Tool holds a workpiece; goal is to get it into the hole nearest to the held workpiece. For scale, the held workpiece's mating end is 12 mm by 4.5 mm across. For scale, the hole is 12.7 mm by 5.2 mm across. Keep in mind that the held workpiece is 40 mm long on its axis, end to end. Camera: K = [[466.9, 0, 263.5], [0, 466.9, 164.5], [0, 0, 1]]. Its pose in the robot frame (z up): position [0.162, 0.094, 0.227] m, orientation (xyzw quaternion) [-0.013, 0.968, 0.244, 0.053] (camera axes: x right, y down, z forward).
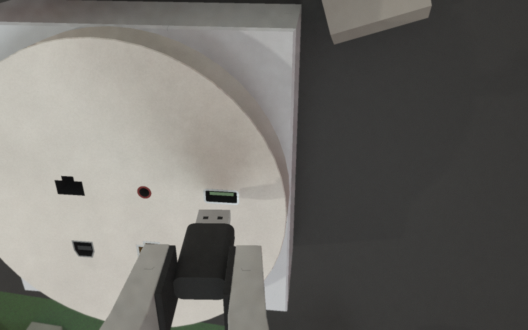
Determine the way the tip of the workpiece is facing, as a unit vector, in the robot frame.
[0.09, 0.00, -1.00]

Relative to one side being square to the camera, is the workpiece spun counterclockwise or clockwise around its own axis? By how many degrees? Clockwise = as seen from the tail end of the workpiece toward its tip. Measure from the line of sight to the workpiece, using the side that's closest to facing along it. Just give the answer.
counterclockwise, 12°

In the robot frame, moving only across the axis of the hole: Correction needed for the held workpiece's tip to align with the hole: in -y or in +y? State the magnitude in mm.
-y, 1 mm

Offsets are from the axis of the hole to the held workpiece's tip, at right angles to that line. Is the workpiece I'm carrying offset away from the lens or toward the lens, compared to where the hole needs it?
It's offset away from the lens.

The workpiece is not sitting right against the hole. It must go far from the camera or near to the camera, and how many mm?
Near to the camera, by 1 mm.

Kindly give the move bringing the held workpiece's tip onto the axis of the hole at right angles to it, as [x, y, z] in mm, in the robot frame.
[-0.4, -1.0, 0.0]

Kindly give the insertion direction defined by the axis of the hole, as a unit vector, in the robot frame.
[0.00, 0.00, -1.00]

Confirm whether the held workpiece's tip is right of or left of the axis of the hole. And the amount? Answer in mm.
0 mm

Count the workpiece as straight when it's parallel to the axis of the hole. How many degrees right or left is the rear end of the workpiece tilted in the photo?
5° right.
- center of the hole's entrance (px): [221, 196]
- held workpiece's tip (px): [214, 214]
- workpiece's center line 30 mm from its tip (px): [204, 266]
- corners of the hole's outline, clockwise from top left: [205, 190], [236, 192], [237, 203], [205, 201]
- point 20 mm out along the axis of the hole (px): [210, 226]
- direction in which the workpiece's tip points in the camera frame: [0.02, -0.48, 0.88]
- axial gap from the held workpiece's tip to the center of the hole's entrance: 11 mm
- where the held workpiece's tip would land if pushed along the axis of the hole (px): [220, 199]
